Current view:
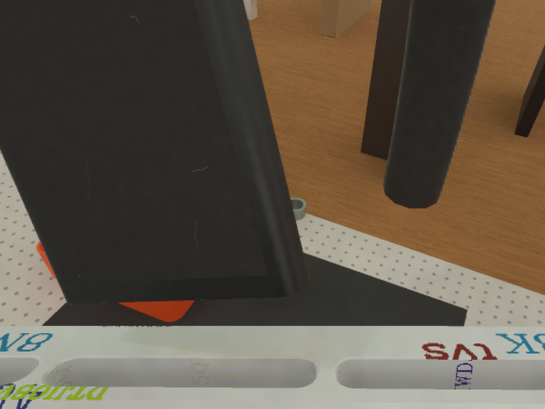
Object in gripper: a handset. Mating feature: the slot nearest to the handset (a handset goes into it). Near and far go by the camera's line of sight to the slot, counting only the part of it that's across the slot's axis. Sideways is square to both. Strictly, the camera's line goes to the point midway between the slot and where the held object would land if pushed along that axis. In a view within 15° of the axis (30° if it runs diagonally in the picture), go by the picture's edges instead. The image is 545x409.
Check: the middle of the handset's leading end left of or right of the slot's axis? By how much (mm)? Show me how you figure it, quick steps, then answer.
Tip at (176, 291), slot at (181, 370)
Gap along the axis ≈ 22.7 mm
Pushed straight in, it lands at (190, 373)
Its miss has a component of 8.4 px right
Scale that way ≈ 4.28 px/mm
Offset = 8.4 / 4.28 = 2.0 mm
=> 2.0 mm right
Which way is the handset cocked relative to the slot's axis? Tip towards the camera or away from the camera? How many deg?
6° towards
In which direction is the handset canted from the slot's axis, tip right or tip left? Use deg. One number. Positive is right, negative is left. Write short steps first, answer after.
Tip at (176, 291)
50 mm back along its center line: (97, 60)
If it were straight, that would be at (137, 53)
The difference has a component of 42.8 px left
At about 5.71 px/mm, that's 42.8 / 5.71 = 7.5 mm
Its rear end leans asin(7.5 / 50) = 9° that way, so its tip points right
=> 9
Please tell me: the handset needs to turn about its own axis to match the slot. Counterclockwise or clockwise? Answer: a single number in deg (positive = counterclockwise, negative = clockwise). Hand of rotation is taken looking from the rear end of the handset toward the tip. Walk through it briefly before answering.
Across its tip, its midline runs from (77, 295) to (306, 285)
Matched to the slot, that would run from (46, 314) to (316, 266)
So it's rolled about 17° clockwise
=> 17
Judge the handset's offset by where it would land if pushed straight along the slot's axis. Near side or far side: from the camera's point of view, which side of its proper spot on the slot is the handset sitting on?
Near side
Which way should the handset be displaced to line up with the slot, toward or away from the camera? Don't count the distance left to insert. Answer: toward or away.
away
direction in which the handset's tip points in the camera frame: [0.20, 0.93, 0.31]
